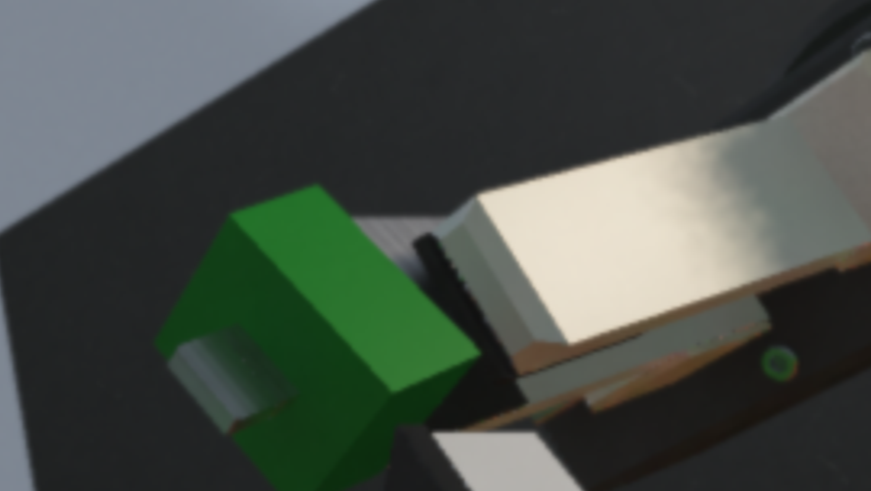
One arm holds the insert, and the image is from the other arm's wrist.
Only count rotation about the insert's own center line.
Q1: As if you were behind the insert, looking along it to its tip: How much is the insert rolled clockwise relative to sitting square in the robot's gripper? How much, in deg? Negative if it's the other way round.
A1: 13
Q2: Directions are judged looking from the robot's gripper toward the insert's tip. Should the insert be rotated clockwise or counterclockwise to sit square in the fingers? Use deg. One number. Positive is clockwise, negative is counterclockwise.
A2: -13
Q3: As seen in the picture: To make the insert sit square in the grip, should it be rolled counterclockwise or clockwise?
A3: clockwise
